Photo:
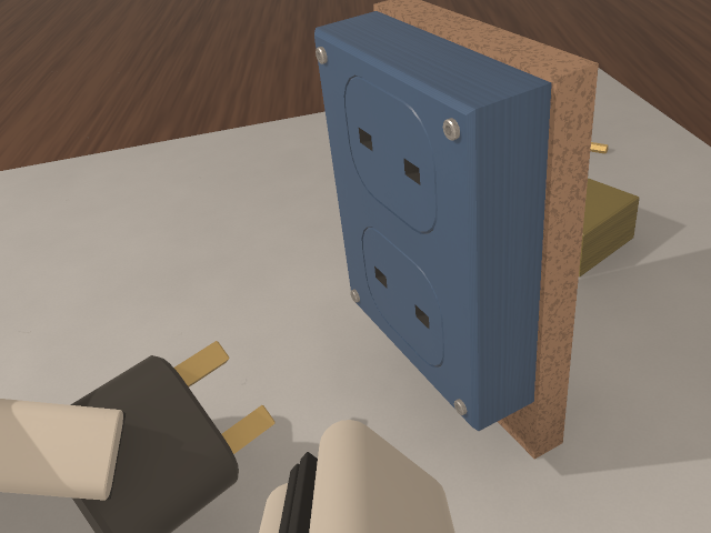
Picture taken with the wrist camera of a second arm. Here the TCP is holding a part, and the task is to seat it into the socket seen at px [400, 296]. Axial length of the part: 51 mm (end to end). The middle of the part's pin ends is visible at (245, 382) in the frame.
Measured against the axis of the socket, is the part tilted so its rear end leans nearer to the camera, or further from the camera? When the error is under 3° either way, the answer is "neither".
nearer
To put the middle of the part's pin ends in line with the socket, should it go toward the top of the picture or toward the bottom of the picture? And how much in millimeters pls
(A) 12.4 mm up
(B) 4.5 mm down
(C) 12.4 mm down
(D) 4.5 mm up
D
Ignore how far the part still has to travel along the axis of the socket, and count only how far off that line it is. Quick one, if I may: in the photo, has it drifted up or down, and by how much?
Down, 4.5 mm
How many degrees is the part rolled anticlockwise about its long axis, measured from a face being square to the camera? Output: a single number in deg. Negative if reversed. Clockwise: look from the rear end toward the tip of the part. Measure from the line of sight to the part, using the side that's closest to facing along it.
4
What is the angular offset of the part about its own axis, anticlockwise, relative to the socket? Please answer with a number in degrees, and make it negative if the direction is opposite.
-40
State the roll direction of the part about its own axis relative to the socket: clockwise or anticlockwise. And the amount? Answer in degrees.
40° clockwise
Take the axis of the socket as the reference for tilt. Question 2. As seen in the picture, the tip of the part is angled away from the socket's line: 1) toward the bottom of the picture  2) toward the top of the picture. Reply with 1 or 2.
2
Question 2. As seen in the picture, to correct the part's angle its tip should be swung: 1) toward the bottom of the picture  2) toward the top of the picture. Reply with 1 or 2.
1
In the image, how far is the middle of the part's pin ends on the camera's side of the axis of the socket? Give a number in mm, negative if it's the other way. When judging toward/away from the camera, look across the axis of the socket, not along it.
-17.8
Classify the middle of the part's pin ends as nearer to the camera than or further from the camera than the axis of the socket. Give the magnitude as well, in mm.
17.8 mm further
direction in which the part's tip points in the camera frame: [0.72, -0.47, 0.52]
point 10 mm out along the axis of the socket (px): (369, 309)
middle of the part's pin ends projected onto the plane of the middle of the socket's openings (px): (386, 319)
